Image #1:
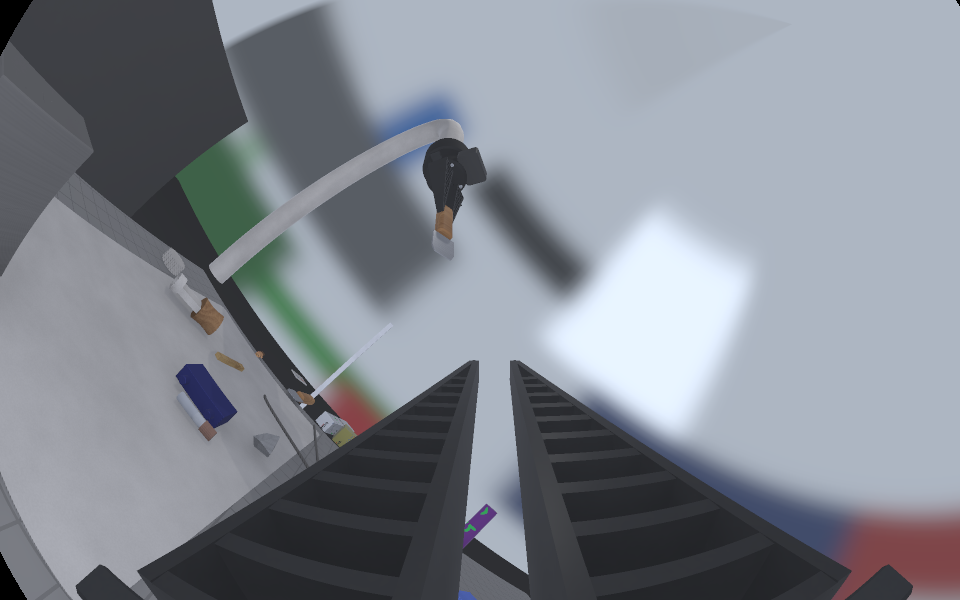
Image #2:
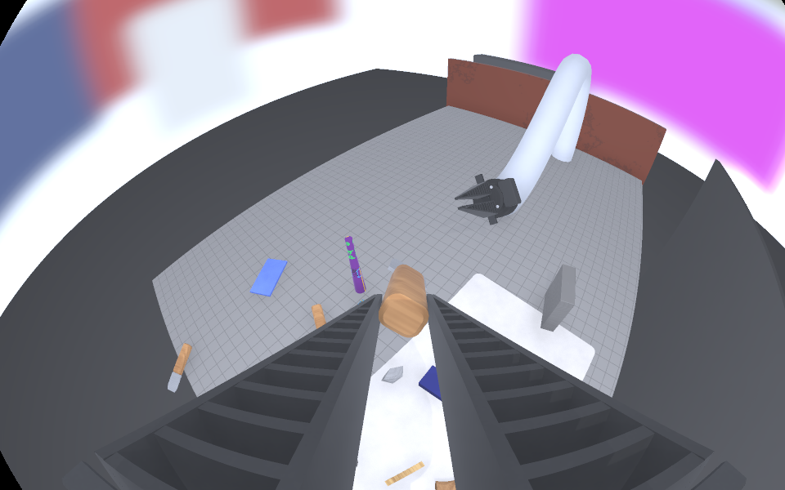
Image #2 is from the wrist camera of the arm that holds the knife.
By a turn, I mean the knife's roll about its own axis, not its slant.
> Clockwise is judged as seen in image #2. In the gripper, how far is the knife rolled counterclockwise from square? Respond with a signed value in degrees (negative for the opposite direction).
-31

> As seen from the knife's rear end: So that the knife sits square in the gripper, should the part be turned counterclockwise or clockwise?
Counterclockwise
